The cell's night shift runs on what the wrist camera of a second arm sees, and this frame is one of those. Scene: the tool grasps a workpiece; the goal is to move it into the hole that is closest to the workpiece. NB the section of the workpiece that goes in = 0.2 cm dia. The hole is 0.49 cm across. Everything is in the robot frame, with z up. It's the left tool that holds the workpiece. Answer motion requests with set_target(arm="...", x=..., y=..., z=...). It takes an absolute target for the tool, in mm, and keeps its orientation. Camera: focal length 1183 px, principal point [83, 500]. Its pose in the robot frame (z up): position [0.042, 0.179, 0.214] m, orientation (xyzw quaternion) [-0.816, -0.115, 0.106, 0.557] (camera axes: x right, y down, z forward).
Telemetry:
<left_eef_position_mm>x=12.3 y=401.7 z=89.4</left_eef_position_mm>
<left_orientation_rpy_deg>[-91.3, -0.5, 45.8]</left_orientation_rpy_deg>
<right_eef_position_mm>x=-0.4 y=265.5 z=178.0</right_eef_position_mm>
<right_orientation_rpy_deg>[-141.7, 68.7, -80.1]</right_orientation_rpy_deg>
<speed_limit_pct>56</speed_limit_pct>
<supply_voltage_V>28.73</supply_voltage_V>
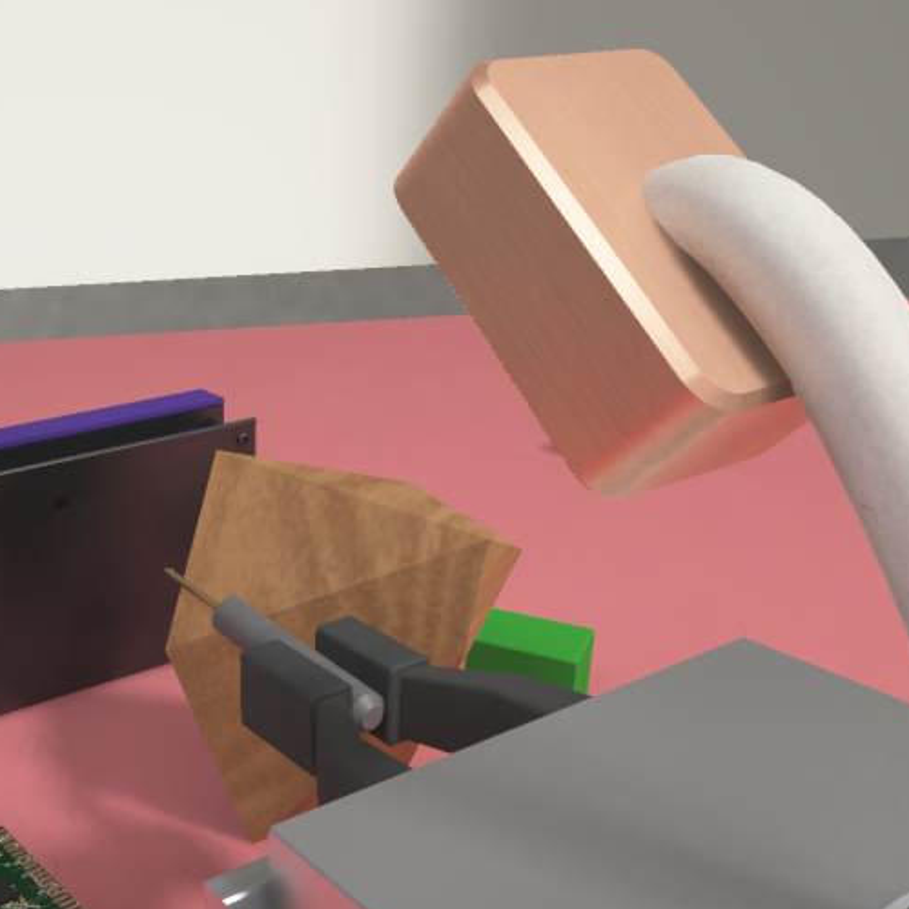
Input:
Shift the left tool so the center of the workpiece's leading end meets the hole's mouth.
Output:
set_target(arm="left", x=-26.4, y=437.0, z=90.1)
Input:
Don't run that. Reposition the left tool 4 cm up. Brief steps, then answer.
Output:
Now at x=12.3 y=401.7 z=89.4
Move by x=0.0 y=0.0 z=40.0
x: 12.3 + 0.0 = 12.3
y: 401.7 + 0.0 = 401.7
z: 89.4 + 40.0 = 129.4
Answer: set_target(arm="left", x=12.3, y=401.7, z=129.4)
